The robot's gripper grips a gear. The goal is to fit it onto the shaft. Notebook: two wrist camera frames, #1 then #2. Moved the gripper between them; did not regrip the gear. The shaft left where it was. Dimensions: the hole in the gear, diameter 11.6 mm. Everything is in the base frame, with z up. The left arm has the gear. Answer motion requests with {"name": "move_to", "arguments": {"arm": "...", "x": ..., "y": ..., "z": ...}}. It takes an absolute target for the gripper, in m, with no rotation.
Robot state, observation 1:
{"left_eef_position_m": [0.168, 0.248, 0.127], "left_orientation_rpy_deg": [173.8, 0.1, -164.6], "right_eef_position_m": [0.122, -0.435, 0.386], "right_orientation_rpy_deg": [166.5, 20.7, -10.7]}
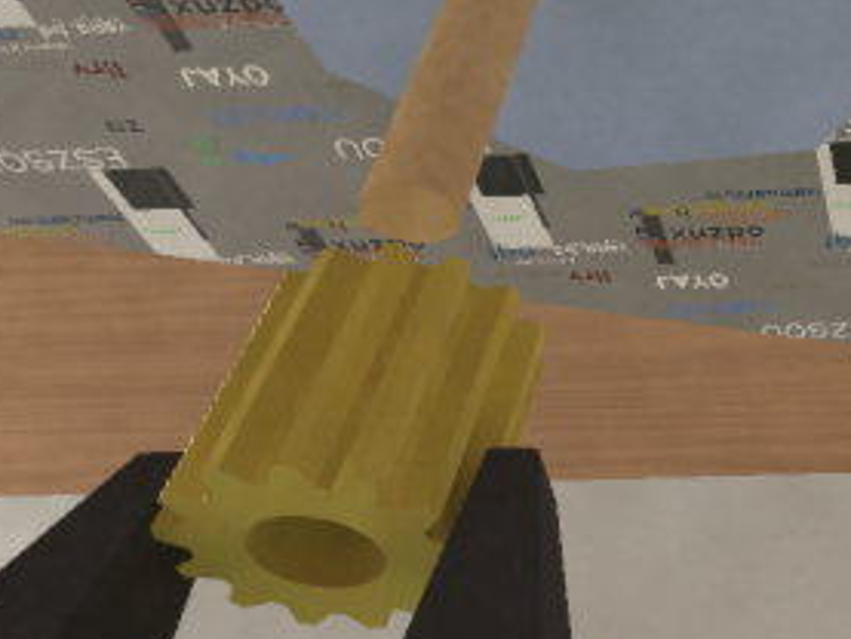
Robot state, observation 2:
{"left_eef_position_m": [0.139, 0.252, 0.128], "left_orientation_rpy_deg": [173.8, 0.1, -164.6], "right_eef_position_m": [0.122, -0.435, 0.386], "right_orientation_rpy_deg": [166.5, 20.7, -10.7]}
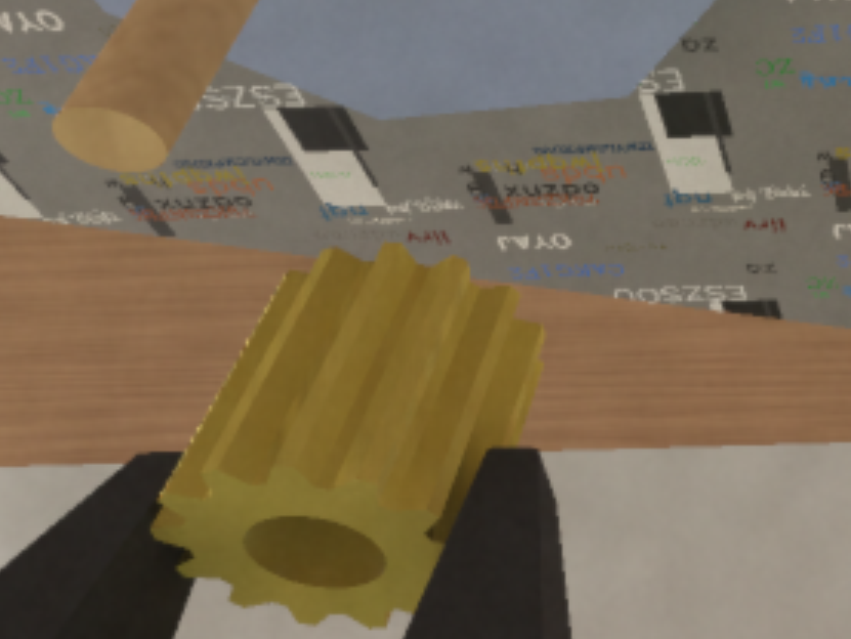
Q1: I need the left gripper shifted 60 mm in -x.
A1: {"name": "move_to", "arguments": {"arm": "left", "x": 0.079, "y": 0.252, "z": 0.128}}

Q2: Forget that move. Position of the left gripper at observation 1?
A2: [0.168, 0.248, 0.127]
